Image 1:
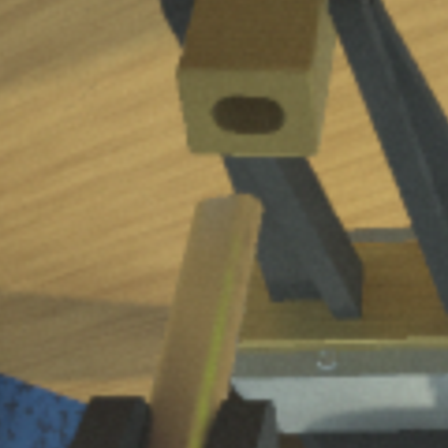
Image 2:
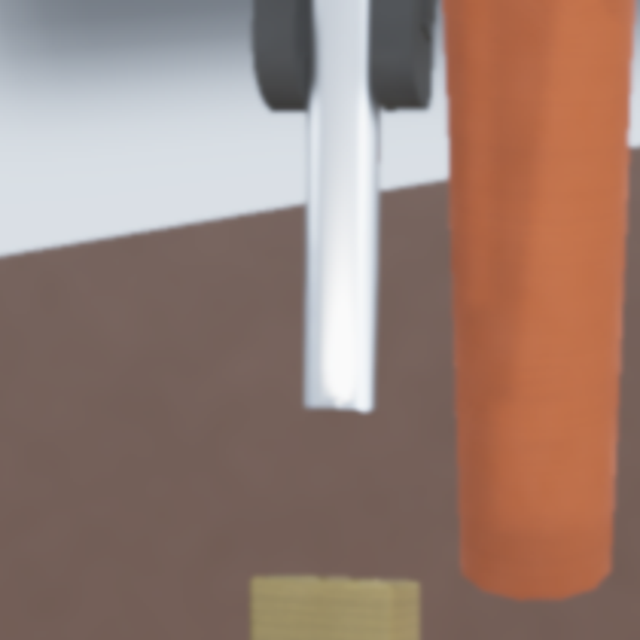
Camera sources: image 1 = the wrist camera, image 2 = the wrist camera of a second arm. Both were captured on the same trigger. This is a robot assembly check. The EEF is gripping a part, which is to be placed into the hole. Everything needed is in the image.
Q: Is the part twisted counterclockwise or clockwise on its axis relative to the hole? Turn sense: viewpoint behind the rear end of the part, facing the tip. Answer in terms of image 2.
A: counterclockwise
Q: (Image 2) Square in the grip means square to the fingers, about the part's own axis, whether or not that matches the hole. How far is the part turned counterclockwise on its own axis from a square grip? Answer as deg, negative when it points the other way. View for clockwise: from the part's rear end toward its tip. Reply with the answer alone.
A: 13
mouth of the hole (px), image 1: (248, 115)
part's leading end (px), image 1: (228, 211)
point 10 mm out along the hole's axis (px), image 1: (238, 162)
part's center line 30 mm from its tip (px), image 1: (190, 388)
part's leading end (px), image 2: (340, 409)
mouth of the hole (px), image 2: (337, 579)
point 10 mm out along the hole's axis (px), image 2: (338, 494)
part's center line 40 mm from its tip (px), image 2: (344, 44)
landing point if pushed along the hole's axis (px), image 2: (338, 579)
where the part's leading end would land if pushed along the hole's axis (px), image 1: (248, 114)
